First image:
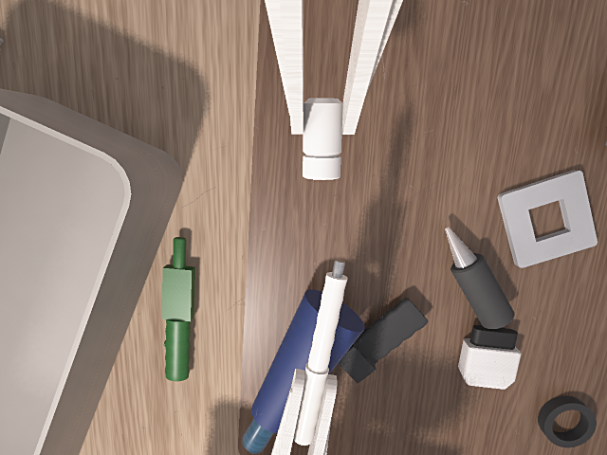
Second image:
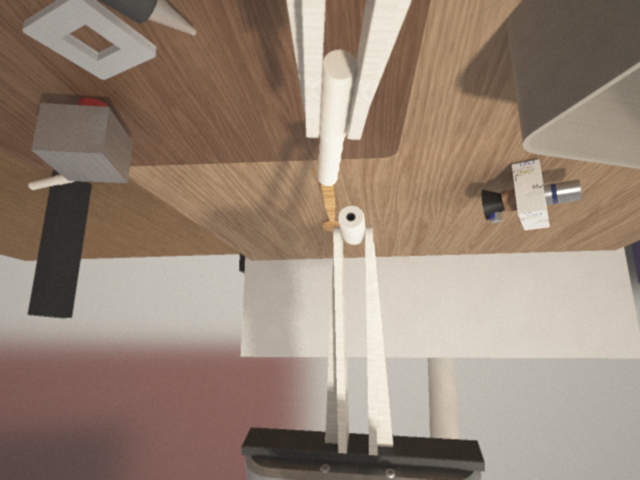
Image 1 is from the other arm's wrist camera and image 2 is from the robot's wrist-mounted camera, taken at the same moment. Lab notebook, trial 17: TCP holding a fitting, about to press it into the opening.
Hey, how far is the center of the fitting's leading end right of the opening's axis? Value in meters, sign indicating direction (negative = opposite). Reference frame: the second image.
-0.0063

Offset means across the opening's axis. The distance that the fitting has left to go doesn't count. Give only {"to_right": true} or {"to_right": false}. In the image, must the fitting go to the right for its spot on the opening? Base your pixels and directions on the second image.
{"to_right": true}

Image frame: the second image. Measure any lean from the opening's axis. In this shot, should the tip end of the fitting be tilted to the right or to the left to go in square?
It should be tilted to the right.

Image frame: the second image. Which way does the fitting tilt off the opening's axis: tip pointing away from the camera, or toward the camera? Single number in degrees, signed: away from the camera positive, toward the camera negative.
+6.4

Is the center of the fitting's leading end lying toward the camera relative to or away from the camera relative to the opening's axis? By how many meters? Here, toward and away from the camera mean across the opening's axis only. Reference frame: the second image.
away, 0.0050 m

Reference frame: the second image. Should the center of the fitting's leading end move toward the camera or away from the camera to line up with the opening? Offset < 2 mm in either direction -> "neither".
toward
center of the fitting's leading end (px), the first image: (340, 261)
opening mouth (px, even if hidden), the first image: (321, 177)
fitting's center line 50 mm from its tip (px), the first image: (313, 387)
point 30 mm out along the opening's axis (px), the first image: (319, 264)
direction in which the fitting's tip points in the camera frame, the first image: [0.18, -0.96, -0.20]
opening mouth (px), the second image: (350, 217)
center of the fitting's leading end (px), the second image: (326, 181)
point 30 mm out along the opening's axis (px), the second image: (345, 188)
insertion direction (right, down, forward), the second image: [0.14, 0.32, 0.94]
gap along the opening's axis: 0.0297 m
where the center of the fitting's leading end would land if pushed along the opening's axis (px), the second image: (335, 210)
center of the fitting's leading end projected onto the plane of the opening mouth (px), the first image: (343, 175)
